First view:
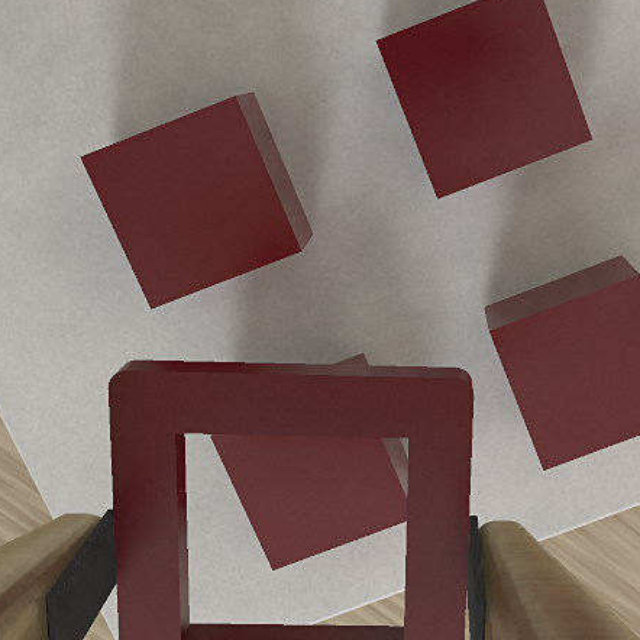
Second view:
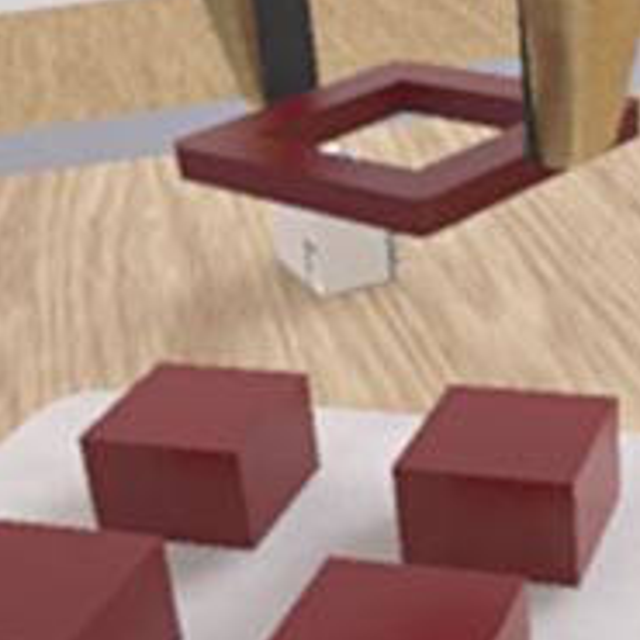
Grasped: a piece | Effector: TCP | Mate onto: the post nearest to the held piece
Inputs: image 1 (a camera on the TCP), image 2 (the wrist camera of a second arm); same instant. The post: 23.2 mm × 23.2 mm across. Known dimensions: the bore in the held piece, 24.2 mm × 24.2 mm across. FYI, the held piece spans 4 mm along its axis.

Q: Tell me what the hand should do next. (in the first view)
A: Turn the piece 23° anticlockwise, as seen from its tail end. Shift the piece 11 mm away from the viewer. Then slide it straight on.

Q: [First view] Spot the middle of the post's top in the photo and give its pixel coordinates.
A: (314, 477)

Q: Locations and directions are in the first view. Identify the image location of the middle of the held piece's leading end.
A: (297, 525)

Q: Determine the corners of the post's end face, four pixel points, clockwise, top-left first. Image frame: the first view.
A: (210, 436), (357, 380), (415, 518), (272, 570)

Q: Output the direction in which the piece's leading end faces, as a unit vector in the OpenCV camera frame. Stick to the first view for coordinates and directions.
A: [-0.03, -0.22, 0.97]

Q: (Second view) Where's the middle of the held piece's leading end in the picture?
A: (411, 157)

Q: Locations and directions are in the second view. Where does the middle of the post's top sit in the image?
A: (507, 430)

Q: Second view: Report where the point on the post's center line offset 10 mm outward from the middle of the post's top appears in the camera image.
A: (503, 358)

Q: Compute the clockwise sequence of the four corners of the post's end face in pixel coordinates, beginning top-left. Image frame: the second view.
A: (449, 383), (618, 396), (574, 483), (390, 466)

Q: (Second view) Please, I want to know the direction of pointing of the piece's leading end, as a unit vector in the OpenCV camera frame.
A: [0.07, 0.87, 0.49]

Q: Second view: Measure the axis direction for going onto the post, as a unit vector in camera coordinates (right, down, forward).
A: [0.07, 0.87, 0.49]

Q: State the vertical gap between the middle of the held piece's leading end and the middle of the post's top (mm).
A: 38 mm

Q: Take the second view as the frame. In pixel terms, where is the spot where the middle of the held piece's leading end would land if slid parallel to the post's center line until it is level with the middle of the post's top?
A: (439, 459)

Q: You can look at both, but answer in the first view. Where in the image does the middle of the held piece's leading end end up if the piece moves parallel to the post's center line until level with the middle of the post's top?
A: (330, 410)

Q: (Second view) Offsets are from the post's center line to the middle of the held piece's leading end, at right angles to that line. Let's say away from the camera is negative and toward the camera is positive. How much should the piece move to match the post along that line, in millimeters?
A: -6 mm
